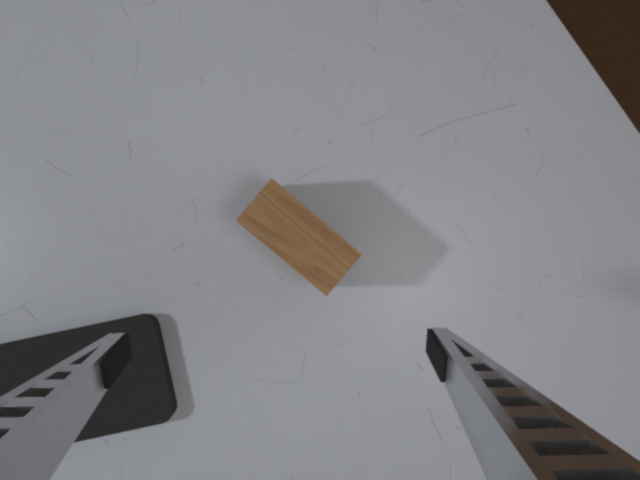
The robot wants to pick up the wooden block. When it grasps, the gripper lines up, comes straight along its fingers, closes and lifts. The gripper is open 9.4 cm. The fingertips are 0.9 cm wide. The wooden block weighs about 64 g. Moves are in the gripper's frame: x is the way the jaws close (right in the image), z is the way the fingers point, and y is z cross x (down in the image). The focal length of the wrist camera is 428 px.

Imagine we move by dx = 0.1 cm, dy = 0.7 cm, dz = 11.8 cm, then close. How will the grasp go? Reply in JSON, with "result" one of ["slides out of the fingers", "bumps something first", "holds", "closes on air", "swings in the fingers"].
{"result": "closes on air"}

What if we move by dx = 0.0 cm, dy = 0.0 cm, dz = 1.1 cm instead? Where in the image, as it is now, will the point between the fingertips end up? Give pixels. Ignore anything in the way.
[282, 326]

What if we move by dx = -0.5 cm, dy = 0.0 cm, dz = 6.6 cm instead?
[278, 269]

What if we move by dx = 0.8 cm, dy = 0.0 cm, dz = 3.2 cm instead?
[306, 299]

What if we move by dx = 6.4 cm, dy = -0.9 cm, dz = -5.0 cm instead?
[576, 423]

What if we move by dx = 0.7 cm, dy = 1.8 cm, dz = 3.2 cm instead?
[304, 342]

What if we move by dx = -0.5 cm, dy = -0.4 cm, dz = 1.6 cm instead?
[267, 308]

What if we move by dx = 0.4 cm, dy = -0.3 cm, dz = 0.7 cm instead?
[291, 323]

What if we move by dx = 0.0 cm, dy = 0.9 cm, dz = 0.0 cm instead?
[280, 367]
